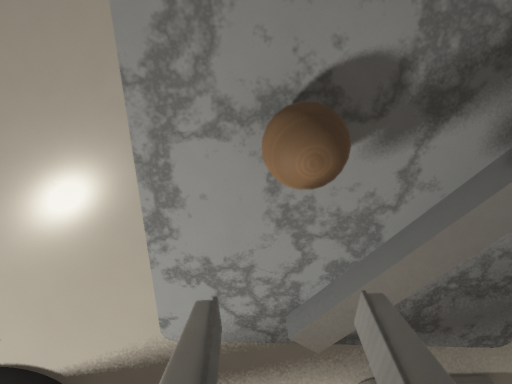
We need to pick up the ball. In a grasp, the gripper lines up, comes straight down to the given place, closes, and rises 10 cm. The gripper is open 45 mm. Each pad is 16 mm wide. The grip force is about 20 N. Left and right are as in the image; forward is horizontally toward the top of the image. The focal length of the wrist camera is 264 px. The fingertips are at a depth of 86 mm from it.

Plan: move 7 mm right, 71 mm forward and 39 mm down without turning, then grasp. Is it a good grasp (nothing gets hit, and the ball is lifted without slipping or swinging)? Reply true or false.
false

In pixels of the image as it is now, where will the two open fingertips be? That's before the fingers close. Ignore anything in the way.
(237, 63) and (374, 58)

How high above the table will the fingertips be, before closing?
23 mm
